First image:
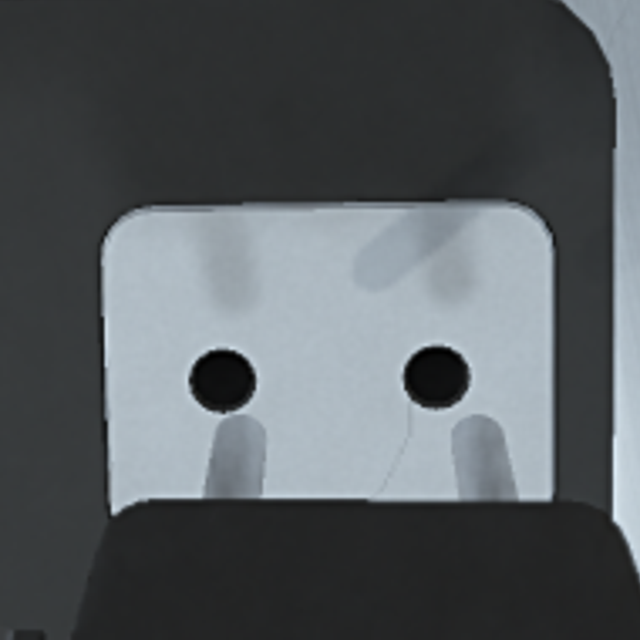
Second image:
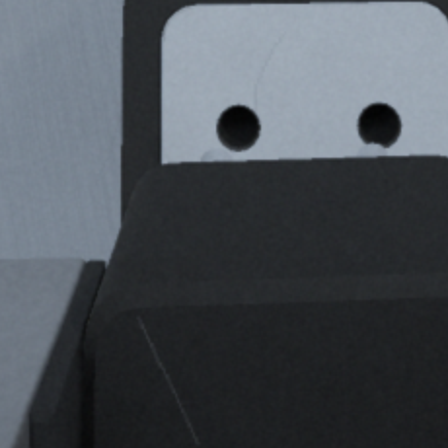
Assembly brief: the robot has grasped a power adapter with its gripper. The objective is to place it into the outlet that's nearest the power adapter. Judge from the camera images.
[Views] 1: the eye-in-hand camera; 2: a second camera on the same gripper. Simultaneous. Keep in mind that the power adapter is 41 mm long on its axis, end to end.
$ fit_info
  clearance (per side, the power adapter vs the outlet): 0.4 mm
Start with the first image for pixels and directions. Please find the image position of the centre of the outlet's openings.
(329, 379)
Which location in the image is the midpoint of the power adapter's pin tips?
(358, 436)
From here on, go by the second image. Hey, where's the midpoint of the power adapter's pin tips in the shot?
(294, 163)
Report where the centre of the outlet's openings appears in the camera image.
(308, 126)
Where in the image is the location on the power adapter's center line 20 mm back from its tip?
(305, 249)
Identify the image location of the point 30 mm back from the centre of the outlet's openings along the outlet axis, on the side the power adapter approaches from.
(320, 243)
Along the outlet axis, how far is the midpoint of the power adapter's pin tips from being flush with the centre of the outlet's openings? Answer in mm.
9.7 mm
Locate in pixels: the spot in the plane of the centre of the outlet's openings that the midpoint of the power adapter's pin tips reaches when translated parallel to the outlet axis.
(293, 133)
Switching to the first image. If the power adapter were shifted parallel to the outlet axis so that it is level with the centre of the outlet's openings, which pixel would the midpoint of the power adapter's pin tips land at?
(353, 370)
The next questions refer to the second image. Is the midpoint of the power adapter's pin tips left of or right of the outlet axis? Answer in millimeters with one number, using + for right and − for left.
-2.2
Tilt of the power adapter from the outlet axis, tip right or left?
Left
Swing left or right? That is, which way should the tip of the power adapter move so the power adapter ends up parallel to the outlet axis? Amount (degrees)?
2 degrees right
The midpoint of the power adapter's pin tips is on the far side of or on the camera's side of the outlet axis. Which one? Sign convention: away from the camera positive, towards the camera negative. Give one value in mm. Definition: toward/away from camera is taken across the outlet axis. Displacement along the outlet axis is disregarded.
0.6
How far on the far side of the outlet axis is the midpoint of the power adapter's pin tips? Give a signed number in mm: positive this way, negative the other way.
0.6
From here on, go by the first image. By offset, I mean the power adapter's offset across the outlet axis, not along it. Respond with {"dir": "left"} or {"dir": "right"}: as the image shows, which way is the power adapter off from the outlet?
{"dir": "right"}
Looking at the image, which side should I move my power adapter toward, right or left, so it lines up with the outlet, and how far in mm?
Left, 2.1 mm
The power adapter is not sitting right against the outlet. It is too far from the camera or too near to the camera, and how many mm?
Too near to the camera, by 0.6 mm.
